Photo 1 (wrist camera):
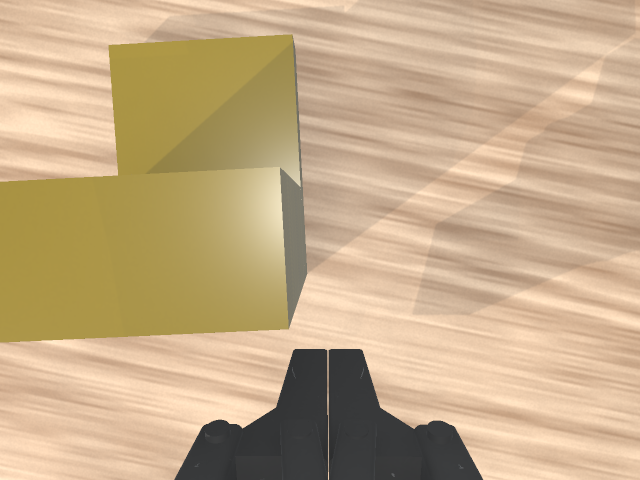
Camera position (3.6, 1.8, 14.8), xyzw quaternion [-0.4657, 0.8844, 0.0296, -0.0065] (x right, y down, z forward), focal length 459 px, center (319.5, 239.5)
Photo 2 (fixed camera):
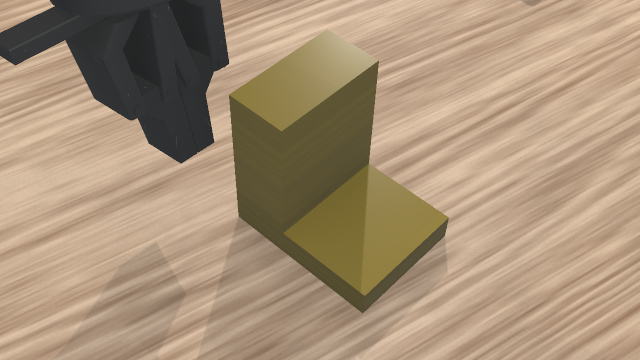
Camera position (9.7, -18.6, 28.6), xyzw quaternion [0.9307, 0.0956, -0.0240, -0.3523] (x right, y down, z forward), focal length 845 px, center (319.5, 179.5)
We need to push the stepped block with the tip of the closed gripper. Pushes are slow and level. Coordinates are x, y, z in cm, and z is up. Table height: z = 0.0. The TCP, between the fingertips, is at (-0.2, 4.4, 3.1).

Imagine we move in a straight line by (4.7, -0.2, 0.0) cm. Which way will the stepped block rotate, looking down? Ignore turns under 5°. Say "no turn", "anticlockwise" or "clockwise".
anticlockwise

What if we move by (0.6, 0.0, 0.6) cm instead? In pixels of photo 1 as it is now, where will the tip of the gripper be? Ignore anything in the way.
(315, 381)

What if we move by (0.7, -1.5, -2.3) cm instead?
(354, 318)
